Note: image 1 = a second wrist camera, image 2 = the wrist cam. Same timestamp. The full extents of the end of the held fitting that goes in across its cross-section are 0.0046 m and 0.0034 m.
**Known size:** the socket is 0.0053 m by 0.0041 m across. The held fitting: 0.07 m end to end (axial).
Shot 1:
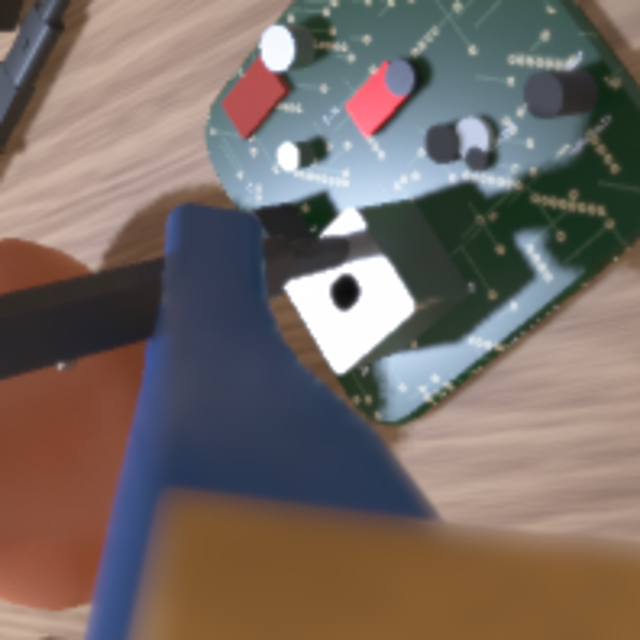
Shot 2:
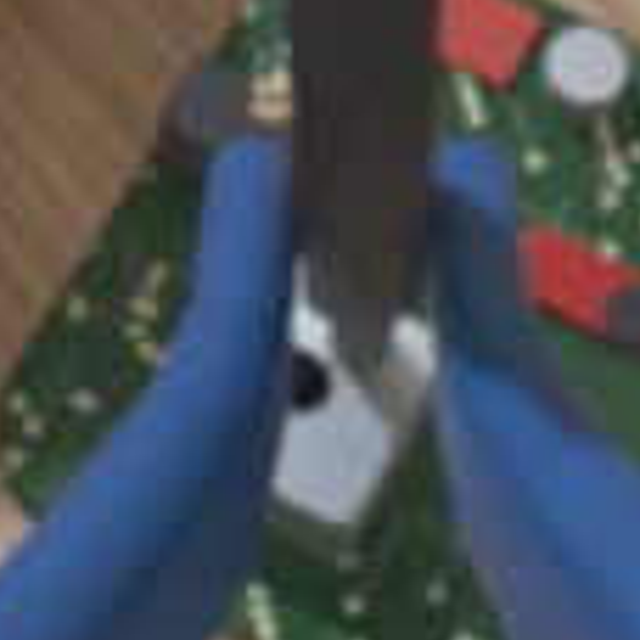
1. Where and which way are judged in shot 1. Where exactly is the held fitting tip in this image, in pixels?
(338, 250)

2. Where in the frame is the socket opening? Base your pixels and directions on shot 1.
(345, 292)

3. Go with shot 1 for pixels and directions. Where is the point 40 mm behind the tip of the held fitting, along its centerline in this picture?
(69, 319)

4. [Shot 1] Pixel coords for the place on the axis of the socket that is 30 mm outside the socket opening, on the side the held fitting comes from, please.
(158, 339)

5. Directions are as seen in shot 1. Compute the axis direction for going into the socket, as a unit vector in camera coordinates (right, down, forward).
[0.73, -0.12, 0.67]

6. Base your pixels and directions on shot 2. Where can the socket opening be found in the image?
(293, 378)

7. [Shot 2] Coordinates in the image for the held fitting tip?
(362, 342)

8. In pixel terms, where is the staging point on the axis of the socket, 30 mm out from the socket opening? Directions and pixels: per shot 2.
(302, 224)

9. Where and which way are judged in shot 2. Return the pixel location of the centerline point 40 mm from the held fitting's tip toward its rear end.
(362, 103)

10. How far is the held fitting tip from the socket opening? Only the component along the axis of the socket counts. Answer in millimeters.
0.2 mm

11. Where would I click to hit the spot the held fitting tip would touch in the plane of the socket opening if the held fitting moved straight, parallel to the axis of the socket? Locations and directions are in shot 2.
(362, 343)

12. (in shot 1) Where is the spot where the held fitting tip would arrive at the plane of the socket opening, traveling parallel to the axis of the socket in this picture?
(340, 250)

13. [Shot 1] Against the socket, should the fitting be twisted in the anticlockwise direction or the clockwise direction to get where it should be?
clockwise

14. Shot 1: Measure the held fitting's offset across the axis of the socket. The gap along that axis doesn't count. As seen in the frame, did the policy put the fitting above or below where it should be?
Above

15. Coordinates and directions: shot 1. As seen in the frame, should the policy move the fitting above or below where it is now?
Below

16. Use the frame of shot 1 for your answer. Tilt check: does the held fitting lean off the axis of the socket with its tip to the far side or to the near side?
Near side
